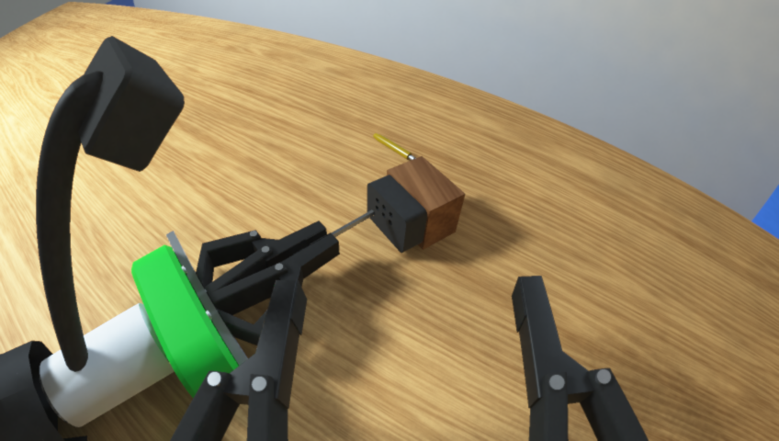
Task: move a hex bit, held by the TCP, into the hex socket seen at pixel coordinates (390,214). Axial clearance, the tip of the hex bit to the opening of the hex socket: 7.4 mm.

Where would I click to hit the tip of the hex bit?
[373, 212]
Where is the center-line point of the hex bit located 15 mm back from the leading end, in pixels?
[354, 222]
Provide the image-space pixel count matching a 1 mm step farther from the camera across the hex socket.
0.7
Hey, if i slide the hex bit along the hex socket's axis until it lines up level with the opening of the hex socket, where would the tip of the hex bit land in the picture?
[382, 207]
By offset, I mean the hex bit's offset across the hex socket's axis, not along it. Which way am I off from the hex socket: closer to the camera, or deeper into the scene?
Deeper into the scene.
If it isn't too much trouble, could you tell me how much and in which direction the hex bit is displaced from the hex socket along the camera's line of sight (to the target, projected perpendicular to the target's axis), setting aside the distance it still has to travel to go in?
6.5 mm away from the camera
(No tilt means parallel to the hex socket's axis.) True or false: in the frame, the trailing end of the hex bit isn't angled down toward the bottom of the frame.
False
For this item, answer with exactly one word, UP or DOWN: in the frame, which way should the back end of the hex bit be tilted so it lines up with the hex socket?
UP
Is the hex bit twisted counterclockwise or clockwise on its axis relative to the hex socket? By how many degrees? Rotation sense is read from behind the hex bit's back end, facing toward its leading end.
Hard to tell from this view: probably between 8 deg clockwise and 65 deg counterclockwise. A closer look or another angle would help.
